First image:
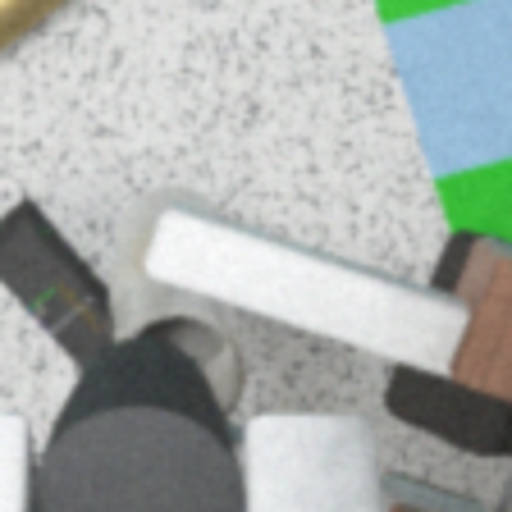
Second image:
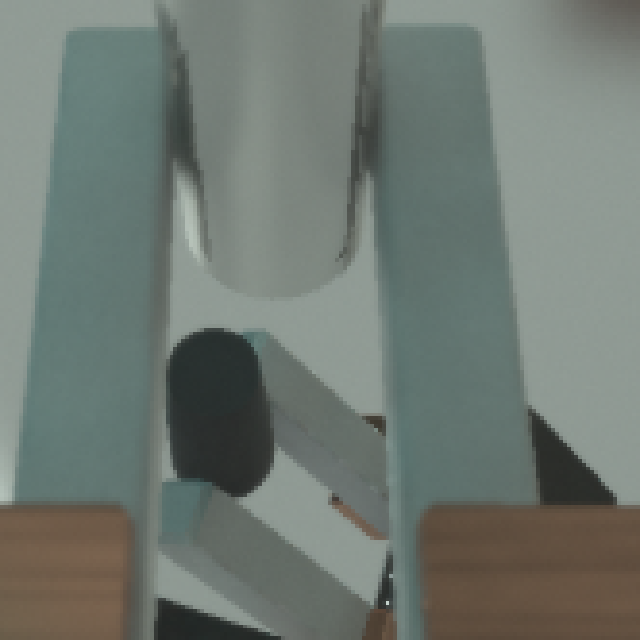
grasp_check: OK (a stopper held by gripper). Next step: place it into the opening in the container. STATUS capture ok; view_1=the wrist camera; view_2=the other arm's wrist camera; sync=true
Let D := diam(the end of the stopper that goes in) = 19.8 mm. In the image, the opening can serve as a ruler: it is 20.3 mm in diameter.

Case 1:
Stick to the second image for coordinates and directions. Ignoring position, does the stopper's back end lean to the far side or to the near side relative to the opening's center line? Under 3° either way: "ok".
ok
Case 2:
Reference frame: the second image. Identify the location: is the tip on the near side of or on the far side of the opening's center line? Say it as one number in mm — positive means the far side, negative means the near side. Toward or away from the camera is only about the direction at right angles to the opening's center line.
9.7
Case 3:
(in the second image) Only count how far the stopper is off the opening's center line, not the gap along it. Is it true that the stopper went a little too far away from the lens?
Yes
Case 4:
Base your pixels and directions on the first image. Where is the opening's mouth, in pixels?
[177, 375]
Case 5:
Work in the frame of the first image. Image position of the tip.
[143, 404]
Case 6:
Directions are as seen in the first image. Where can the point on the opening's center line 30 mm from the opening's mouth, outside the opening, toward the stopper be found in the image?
[179, 427]
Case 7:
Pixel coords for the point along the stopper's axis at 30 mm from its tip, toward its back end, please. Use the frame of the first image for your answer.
[138, 486]
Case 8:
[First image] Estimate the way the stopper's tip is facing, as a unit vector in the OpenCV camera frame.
[0.02, -0.32, 0.95]
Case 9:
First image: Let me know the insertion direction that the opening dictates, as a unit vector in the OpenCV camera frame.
[0.02, -0.32, 0.95]
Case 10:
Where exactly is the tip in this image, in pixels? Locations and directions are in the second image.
[213, 371]
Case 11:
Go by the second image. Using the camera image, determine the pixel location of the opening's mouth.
[274, 219]
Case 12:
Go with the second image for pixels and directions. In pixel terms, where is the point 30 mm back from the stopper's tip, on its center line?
[220, 435]
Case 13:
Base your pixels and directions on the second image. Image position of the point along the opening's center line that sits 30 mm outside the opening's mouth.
[276, 324]
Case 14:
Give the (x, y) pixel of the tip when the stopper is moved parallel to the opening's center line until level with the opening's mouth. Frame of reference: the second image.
[187, 162]
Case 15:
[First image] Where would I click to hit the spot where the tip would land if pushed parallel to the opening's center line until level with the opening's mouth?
[148, 294]
